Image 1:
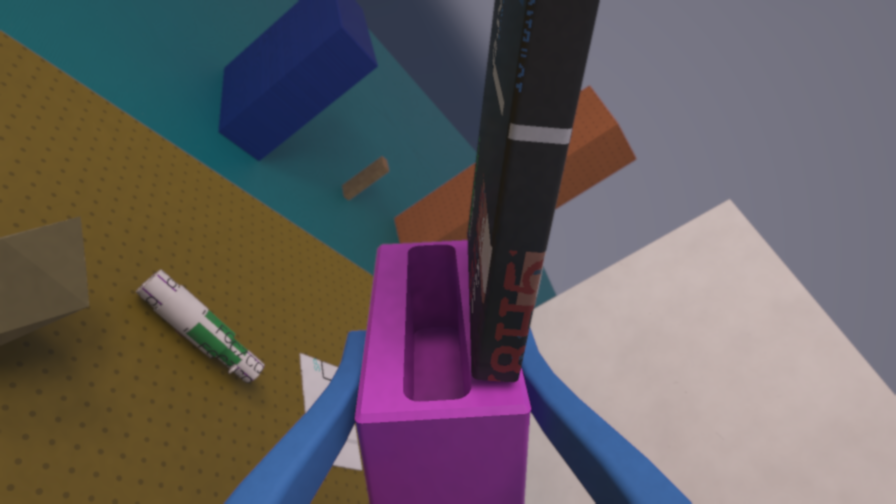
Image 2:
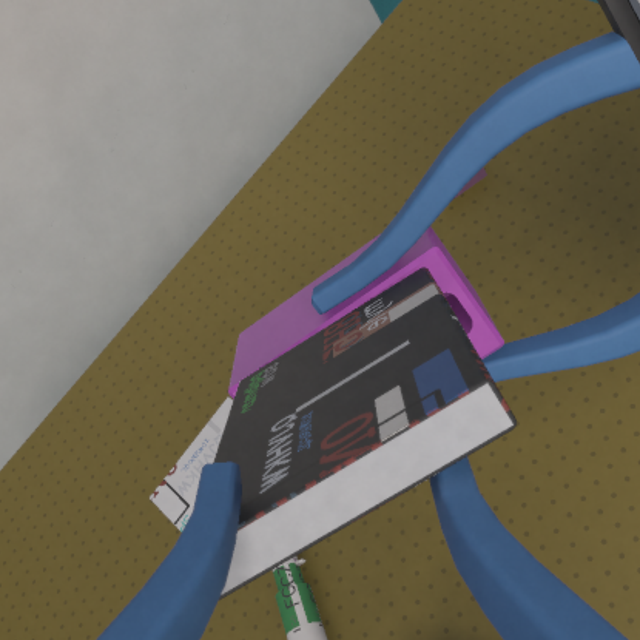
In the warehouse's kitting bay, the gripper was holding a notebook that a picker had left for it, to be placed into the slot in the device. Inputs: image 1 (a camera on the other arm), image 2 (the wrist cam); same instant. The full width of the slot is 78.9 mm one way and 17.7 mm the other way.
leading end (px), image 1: (488, 293)
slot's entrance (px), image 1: (433, 307)
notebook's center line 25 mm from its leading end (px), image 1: (499, 223)
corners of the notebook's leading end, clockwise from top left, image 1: (466, 231), (500, 233), (519, 383), (471, 380)
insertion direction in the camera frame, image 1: [0.03, 0.86, 0.51]
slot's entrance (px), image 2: (366, 372)
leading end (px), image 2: (339, 340)
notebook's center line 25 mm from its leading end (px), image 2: (340, 362)
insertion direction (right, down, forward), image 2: [-0.05, -0.41, 0.91]
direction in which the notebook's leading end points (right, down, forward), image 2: [-0.02, -0.30, 0.95]
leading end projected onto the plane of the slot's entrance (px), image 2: (338, 334)
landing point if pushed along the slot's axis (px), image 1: (488, 305)
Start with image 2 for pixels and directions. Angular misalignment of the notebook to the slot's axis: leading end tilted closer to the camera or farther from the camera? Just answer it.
farther
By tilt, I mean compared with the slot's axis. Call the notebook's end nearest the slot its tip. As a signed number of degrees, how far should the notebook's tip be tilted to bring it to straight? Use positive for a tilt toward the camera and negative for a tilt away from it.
+7°
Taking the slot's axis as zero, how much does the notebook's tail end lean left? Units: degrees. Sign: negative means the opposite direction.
1
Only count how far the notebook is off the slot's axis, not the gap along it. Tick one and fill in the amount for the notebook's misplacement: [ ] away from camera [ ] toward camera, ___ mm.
Toward camera, 15 mm
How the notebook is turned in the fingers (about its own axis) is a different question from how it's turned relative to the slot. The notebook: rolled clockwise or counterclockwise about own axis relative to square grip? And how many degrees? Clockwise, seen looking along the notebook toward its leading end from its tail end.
30° counterclockwise
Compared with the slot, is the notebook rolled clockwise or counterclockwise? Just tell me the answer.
clockwise
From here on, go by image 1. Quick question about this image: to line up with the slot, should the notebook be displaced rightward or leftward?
It should be displaced leftward.
